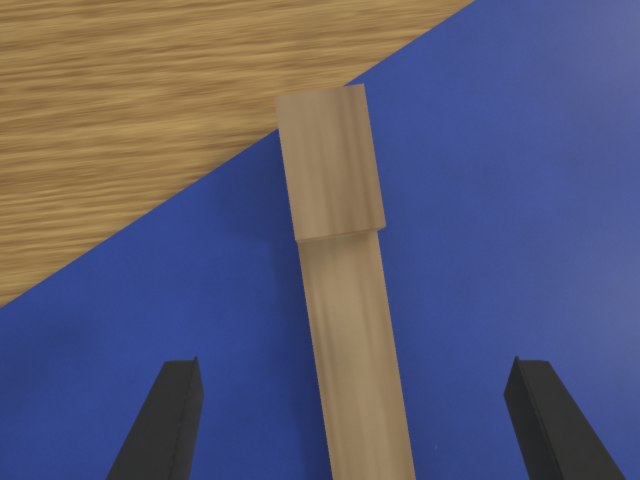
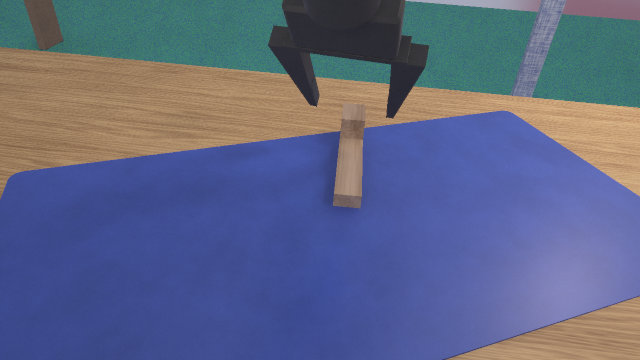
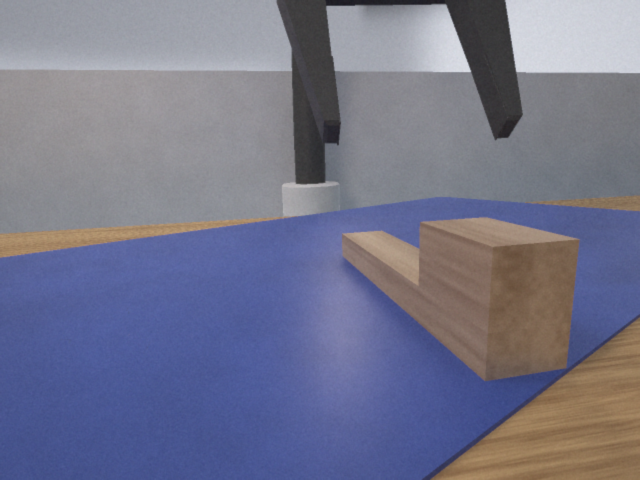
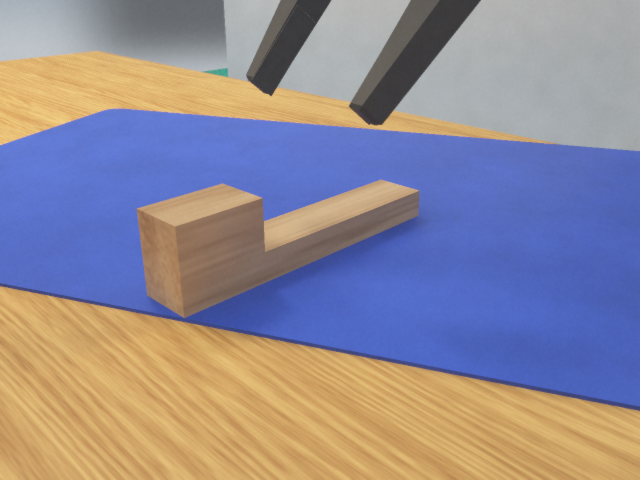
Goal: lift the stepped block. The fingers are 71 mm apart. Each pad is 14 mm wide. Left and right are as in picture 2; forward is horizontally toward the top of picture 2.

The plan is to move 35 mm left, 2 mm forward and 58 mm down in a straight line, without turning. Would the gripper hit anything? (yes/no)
yes
